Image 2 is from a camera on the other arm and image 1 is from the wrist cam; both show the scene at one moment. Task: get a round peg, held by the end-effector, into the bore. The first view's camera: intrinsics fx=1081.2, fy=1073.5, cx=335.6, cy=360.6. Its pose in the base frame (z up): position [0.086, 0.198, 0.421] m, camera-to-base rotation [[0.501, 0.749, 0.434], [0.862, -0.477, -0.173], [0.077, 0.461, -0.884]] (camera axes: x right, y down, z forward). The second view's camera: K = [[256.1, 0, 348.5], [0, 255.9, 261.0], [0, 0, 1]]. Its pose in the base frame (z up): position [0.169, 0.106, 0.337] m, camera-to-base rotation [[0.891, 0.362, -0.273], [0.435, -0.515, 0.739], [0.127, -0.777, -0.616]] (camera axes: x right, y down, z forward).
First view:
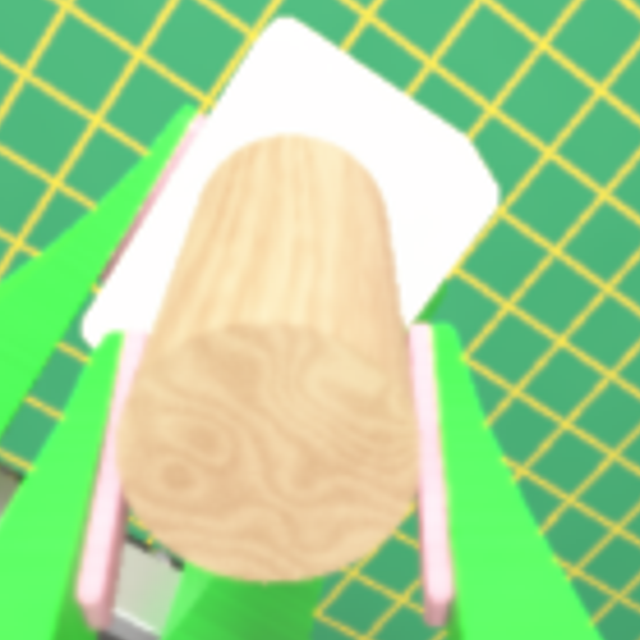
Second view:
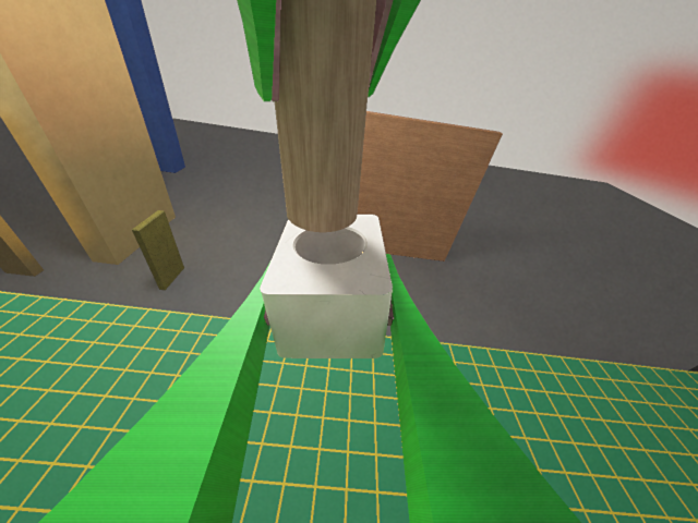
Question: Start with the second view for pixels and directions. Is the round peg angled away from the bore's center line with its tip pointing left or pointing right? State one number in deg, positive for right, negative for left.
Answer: -2.7

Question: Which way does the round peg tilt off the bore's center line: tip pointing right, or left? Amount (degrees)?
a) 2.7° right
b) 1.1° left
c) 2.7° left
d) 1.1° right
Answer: c

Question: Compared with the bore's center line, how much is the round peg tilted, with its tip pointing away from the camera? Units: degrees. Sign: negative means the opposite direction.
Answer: 4.4

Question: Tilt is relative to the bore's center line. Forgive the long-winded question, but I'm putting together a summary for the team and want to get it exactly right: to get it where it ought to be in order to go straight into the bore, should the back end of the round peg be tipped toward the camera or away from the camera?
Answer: Away

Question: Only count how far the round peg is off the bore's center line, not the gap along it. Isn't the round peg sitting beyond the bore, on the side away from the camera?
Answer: Yes

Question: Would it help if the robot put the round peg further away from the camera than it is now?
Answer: No
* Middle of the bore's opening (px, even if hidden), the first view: (292, 251)
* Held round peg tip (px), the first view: (292, 228)
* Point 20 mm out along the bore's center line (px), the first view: (285, 297)
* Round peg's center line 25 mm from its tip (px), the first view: (283, 310)
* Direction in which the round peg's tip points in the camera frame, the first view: [0.00, -0.45, 0.89]
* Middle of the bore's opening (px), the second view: (330, 242)
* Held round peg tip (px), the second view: (322, 212)
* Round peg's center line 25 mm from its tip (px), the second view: (321, 137)
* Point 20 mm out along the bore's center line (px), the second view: (327, 188)
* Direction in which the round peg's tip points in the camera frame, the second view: [-0.06, 0.76, 0.65]
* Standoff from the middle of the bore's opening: 9.2 mm
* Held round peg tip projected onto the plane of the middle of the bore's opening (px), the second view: (323, 235)
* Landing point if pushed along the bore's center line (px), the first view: (295, 211)

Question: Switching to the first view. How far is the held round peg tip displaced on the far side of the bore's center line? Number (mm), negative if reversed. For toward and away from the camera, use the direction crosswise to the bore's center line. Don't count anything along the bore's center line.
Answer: -5.5

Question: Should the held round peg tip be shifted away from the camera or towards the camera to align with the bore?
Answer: Away
